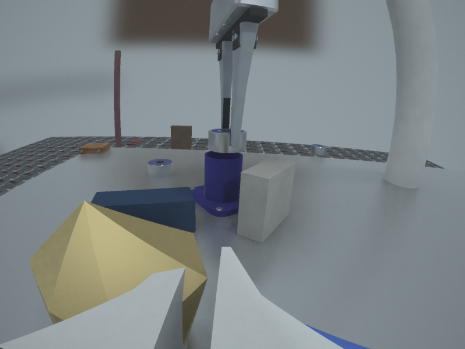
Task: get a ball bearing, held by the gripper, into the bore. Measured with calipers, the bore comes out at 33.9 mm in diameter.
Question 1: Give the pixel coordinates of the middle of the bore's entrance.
x=223, y=154

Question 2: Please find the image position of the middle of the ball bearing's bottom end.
x=227, y=148

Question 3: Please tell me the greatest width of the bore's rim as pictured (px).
35 px

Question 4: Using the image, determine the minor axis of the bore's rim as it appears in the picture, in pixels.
9 px

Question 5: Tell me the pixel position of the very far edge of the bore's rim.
x=224, y=150

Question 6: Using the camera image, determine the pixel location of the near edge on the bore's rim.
x=223, y=159

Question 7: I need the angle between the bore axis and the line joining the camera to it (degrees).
76°

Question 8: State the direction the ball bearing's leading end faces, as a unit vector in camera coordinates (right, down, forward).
[-0.02, 0.95, 0.31]

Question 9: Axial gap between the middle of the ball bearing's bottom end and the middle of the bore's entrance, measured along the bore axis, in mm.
10 mm

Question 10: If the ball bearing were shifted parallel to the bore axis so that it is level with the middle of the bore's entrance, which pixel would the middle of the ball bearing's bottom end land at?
x=226, y=159

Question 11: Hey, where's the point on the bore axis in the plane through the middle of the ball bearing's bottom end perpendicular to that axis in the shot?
x=224, y=144

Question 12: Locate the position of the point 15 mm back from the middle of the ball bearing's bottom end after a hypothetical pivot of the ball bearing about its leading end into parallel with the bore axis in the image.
x=227, y=132

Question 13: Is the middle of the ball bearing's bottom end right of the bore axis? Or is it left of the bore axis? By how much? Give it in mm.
right, 3 mm

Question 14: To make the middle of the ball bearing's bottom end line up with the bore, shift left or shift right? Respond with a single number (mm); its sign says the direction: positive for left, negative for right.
3

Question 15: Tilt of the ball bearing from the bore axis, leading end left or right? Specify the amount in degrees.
right, 1°

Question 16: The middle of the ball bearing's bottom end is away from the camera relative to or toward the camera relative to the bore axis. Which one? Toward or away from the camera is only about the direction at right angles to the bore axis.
toward
